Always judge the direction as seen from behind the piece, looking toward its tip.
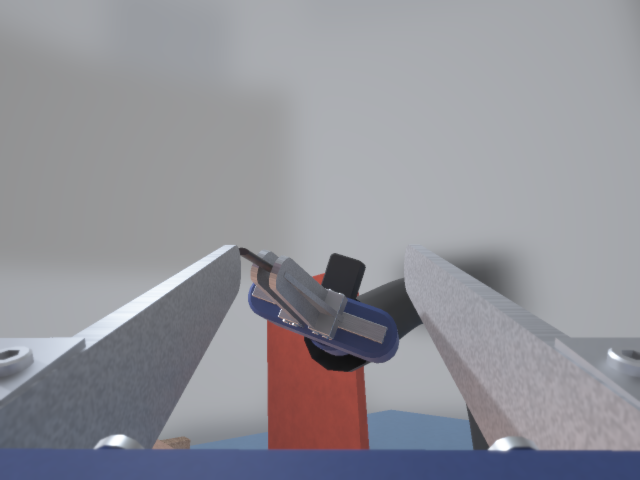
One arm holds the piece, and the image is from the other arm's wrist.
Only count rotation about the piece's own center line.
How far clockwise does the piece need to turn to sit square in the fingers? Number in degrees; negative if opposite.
-10
